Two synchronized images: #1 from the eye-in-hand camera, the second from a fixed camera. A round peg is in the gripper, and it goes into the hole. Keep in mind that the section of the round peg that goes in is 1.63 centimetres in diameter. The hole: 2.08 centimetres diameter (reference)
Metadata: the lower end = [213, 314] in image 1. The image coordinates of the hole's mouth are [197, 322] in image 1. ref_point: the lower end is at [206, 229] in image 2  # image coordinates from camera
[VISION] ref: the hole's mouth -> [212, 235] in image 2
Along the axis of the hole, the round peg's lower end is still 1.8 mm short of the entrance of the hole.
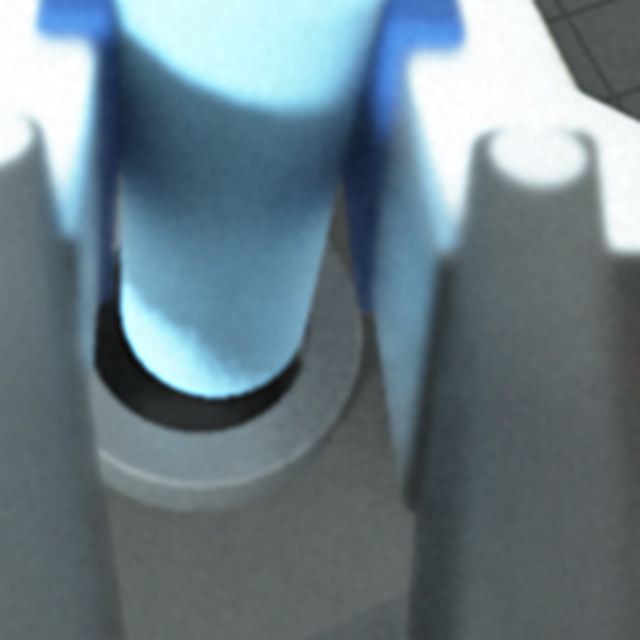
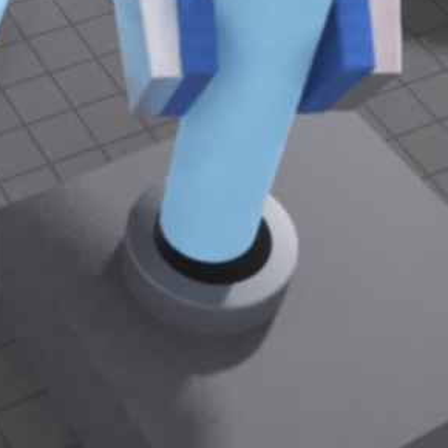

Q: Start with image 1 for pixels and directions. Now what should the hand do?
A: It's lined up and straight, so guide it straight in.
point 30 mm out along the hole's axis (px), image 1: [208, 178]
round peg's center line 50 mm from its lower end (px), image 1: [243, 29]
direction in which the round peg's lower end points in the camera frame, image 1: [0.01, 0.51, 0.86]
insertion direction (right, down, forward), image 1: [0.01, 0.51, 0.86]
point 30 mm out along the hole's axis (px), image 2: [245, 118]
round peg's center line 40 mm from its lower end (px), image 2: [250, 63]
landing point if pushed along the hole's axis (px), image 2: [204, 236]
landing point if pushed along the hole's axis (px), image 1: [213, 322]

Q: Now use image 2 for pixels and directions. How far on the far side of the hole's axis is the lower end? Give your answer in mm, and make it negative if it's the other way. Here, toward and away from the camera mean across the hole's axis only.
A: -0.6
